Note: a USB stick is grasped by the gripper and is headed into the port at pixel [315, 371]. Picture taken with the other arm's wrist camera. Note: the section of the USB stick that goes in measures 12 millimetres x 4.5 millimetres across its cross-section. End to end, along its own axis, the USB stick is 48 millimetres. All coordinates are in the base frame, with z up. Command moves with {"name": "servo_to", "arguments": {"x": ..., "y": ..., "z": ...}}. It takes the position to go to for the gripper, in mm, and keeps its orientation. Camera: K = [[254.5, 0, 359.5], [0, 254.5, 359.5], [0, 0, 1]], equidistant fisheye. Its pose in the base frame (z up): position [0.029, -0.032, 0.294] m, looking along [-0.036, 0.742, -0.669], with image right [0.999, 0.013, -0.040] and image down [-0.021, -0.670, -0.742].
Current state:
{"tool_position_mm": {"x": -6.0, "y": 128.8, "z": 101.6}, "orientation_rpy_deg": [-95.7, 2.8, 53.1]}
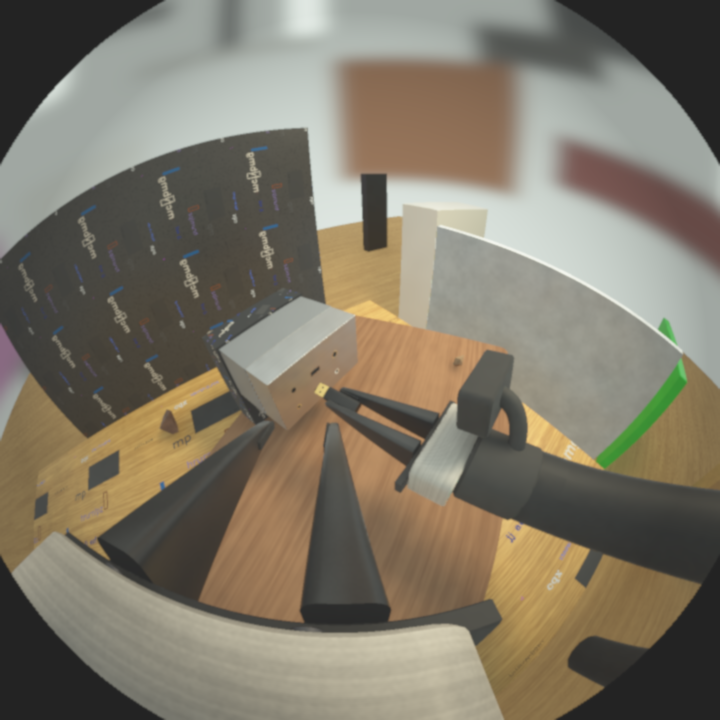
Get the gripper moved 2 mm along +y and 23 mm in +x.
{"name": "servo_to", "arguments": {"x": 17.0, "y": 130.8, "z": 101.6}}
